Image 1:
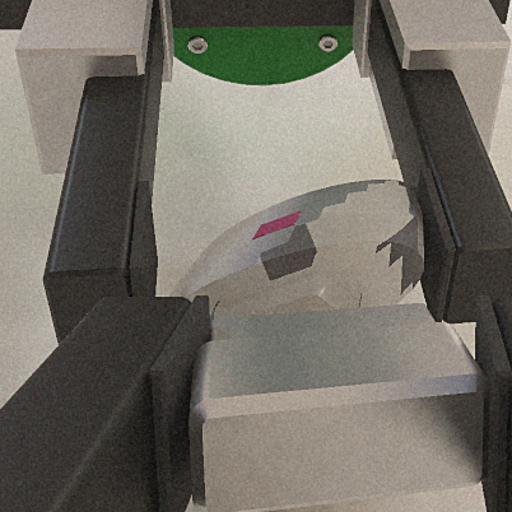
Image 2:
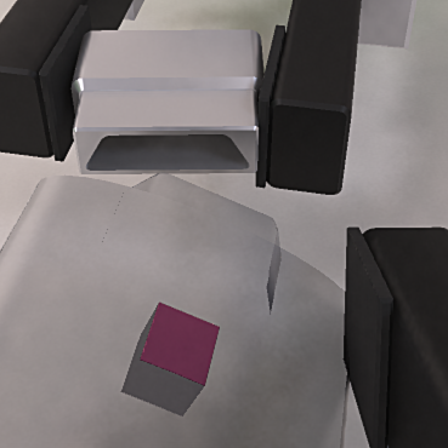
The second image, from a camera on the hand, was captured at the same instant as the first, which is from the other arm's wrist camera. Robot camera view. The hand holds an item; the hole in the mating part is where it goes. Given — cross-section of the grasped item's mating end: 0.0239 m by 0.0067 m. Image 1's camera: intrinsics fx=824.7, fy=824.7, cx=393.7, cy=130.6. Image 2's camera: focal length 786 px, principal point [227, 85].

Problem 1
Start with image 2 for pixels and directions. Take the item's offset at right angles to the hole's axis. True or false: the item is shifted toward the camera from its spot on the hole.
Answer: False

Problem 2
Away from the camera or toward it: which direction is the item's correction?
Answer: Toward the camera.

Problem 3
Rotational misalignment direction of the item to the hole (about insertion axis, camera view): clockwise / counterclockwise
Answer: clockwise

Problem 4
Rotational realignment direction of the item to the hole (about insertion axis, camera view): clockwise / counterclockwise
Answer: counterclockwise

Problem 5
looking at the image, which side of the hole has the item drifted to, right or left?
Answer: right

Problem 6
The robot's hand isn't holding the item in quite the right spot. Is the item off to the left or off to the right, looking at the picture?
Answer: It's off to the right.

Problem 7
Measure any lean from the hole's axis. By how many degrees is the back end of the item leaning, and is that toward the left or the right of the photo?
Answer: 13°, toward the left.

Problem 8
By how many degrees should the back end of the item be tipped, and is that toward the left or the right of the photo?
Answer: 13°, toward the right.

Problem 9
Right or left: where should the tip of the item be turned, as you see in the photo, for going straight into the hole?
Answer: left
